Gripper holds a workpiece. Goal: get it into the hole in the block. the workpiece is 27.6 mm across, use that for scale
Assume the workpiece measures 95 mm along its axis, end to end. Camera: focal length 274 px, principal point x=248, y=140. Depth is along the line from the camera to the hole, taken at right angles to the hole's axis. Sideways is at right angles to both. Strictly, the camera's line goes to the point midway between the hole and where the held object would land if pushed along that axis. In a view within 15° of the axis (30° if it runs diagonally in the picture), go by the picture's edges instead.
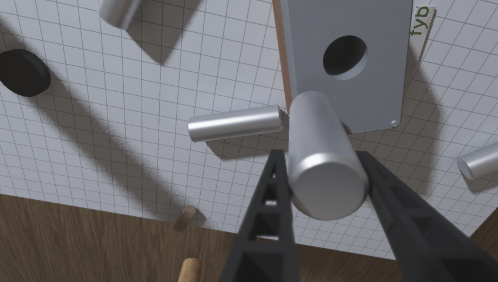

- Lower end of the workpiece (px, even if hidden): x=310, y=110
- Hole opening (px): x=345, y=58
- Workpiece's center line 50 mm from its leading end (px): x=317, y=140
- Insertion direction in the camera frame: [0.04, -0.52, 0.85]
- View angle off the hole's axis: 22°
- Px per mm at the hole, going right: 1.7
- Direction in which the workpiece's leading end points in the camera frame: [0.14, -0.39, 0.91]
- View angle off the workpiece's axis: 17°
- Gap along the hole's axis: 0.0160 m
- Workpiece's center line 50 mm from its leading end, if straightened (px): x=325, y=152
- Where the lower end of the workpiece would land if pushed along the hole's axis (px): x=307, y=101
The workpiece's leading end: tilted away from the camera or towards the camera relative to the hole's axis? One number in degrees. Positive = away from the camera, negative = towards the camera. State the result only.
10
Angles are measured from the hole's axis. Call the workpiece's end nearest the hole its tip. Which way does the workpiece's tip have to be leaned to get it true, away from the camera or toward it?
Toward
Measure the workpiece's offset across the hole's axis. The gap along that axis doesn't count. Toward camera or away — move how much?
11.8 mm toward the camera.
